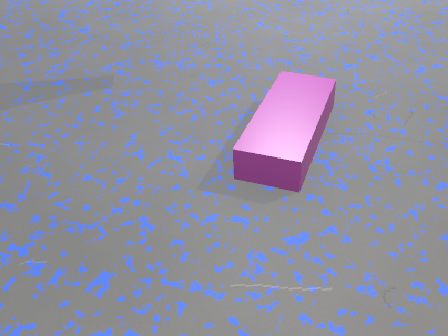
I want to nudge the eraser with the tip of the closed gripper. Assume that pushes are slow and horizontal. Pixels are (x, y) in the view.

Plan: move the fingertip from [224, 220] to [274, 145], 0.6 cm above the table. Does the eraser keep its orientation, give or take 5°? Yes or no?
Yes
